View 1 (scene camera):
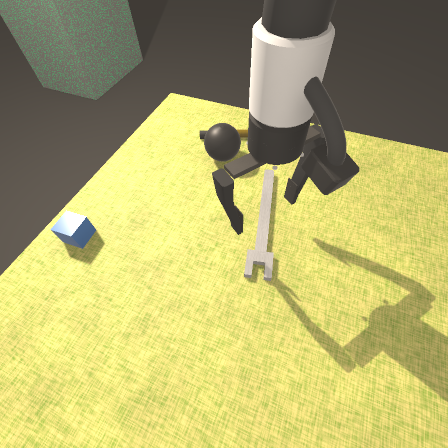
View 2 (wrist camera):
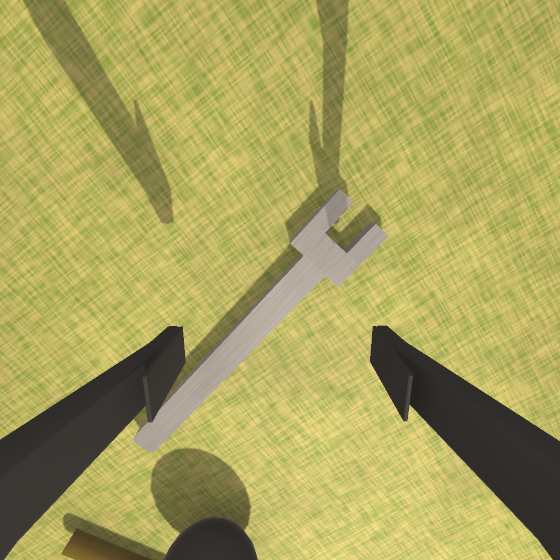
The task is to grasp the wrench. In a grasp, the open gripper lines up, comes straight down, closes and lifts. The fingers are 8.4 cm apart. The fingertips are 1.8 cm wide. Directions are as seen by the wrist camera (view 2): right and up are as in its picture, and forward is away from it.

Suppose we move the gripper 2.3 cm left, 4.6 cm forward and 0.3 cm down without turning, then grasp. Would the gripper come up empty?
Yes

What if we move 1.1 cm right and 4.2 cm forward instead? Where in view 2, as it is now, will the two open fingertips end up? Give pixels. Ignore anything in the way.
(224, 329) and (368, 329)

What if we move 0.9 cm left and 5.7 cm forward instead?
(198, 325) and (330, 325)

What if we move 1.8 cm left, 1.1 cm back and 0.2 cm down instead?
(134, 355) and (336, 354)

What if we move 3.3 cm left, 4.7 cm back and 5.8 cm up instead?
(26, 184) and (306, 184)

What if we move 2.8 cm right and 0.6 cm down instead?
(246, 357) and (432, 356)
